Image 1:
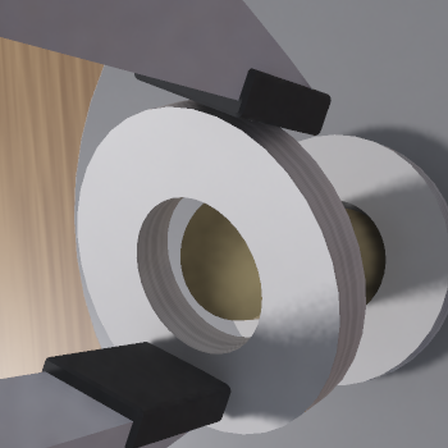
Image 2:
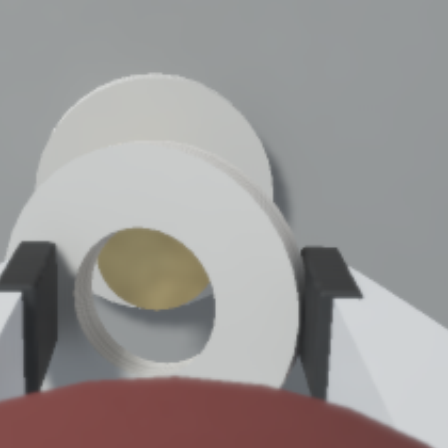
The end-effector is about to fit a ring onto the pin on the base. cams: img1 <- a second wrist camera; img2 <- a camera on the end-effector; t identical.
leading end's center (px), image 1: (226, 262)
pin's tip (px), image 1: (236, 255)
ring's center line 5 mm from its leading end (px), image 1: (206, 272)
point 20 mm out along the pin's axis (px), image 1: (177, 252)
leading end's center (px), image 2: (158, 292)
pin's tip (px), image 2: (157, 252)
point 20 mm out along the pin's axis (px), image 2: (159, 287)
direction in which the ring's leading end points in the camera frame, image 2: [0.35, -0.19, 0.92]
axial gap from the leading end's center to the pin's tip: 10.9 mm
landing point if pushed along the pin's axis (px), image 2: (157, 273)
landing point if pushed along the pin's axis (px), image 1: (256, 263)
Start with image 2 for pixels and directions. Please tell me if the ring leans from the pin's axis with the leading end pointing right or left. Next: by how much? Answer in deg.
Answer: right, 22.1°
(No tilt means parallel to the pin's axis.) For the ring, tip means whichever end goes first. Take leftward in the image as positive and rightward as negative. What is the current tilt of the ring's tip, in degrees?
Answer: -22.1°
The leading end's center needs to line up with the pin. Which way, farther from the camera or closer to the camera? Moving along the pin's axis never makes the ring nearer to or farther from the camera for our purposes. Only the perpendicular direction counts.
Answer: closer
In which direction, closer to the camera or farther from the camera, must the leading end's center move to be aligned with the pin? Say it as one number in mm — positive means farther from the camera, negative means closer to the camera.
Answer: -4.3
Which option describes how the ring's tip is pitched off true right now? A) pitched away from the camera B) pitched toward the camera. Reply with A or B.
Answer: A
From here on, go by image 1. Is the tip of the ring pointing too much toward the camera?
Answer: Yes
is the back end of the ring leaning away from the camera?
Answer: yes
